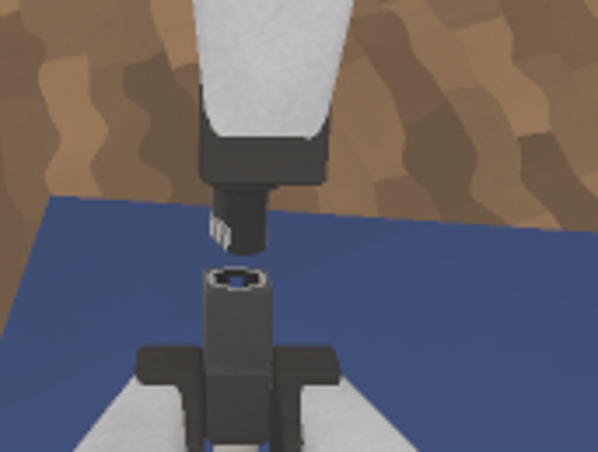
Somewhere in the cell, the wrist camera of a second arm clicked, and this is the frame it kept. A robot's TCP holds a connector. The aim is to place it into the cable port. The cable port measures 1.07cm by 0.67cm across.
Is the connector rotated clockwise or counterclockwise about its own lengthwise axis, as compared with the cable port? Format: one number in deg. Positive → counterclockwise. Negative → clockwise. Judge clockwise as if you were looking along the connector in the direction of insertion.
22
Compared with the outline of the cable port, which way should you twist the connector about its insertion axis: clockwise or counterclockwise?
Twist it clockwise.
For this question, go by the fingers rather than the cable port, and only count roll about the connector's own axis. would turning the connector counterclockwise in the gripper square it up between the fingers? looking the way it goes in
no
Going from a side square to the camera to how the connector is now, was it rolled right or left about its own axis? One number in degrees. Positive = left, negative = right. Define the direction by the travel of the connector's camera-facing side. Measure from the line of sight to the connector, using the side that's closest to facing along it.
-24
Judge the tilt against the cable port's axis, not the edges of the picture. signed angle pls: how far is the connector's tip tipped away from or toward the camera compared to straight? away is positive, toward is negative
+11°
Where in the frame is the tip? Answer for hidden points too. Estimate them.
(238,242)
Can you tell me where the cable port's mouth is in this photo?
(237,278)
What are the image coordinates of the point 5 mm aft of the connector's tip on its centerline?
(239,210)
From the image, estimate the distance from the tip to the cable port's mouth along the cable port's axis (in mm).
5 mm
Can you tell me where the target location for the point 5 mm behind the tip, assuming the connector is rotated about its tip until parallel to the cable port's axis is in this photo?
(238,209)
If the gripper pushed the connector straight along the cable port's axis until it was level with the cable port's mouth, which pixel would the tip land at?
(238,278)
